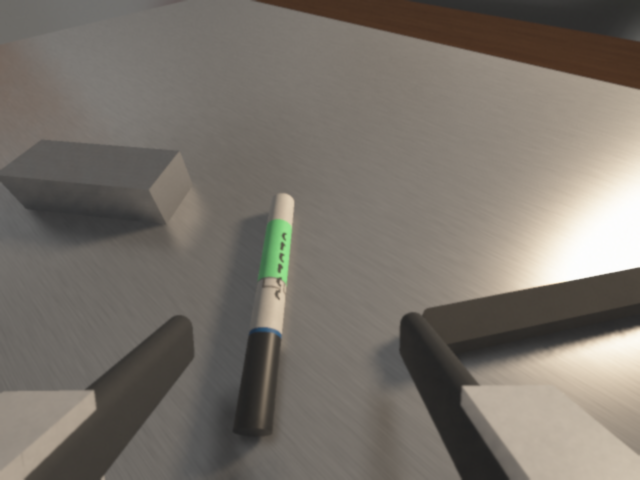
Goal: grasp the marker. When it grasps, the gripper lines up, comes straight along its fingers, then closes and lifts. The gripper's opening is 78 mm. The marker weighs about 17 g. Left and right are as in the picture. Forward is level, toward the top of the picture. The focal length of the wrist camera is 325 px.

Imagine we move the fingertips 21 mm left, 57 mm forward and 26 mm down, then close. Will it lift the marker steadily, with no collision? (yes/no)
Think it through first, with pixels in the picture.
Open fingertips: [198, 262] and [336, 260]
Their height above the table: 14 mm
Way in: clear.
The fingers overlap it by 15 mm from their tips.
Width at the pads: 14 mm
Once gripped, the pads press on it about 15° from head-on.
Weight: about 17 g
Center of mass: [271, 287]
The pads can hold that.
Answer: yes
